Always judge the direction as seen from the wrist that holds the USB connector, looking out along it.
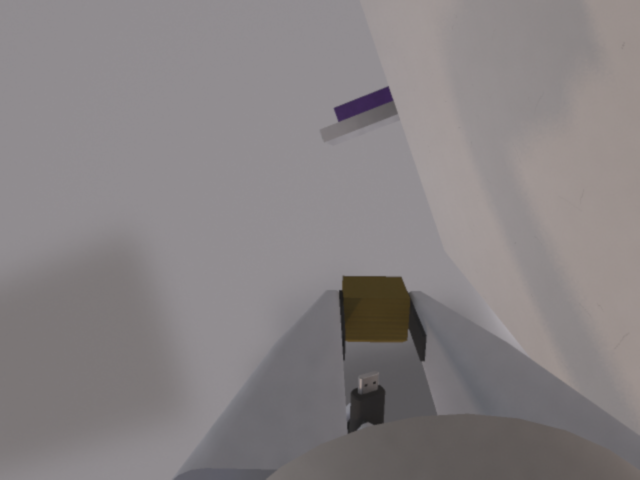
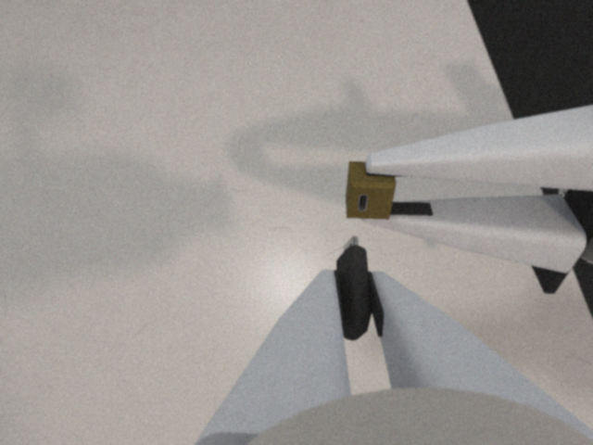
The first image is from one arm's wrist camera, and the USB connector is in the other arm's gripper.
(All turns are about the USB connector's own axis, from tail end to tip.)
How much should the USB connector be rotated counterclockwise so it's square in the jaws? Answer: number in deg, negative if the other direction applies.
28
